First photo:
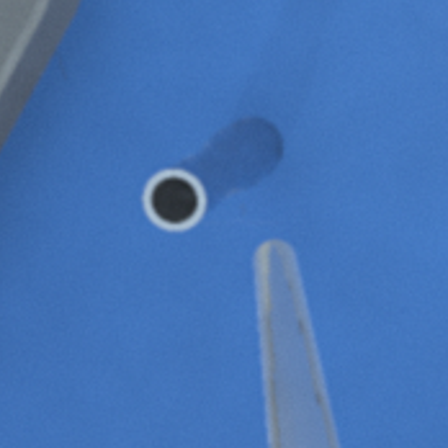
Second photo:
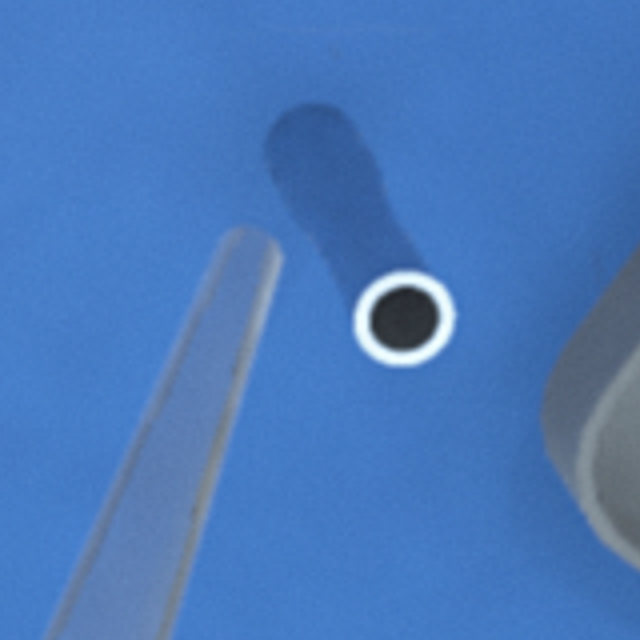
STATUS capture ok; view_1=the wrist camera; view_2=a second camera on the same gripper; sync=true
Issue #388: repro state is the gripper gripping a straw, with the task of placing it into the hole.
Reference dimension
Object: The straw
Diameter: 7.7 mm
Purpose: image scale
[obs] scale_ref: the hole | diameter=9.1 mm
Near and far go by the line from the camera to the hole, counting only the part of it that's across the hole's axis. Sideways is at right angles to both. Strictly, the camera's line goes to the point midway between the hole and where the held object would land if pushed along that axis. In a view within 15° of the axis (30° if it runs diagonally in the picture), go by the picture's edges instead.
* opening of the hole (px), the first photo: x=174, y=200
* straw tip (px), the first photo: x=275, y=260
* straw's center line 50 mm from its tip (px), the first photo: x=289, y=355
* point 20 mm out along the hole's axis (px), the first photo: x=144, y=220
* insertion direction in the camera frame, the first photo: [0.02, -0.13, 0.99]
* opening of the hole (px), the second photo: x=404, y=319
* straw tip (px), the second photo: x=248, y=257
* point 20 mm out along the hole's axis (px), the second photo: x=439, y=383
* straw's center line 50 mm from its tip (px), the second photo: x=190, y=415
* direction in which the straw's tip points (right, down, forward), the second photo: [0.20, -0.26, 0.94]
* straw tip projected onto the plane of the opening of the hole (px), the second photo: x=242, y=241
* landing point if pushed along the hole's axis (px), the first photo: x=280, y=252

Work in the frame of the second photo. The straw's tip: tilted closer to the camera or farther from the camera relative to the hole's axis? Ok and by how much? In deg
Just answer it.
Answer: farther, 7°

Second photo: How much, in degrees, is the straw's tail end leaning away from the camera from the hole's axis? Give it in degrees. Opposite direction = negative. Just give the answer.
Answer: -7

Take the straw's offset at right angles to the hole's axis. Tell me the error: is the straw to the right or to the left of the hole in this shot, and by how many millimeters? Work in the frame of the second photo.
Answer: To the left, 14 millimeters

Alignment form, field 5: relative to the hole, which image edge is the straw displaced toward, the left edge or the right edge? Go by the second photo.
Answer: Left edge

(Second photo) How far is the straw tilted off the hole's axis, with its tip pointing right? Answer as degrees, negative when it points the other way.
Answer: 10

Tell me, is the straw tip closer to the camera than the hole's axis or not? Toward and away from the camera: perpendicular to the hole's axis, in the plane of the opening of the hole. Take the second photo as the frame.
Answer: yes

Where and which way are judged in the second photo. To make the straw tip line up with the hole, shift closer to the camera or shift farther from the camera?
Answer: farther

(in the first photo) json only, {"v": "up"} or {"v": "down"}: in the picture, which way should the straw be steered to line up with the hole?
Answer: {"v": "up"}

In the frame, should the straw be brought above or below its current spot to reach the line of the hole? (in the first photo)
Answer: Above
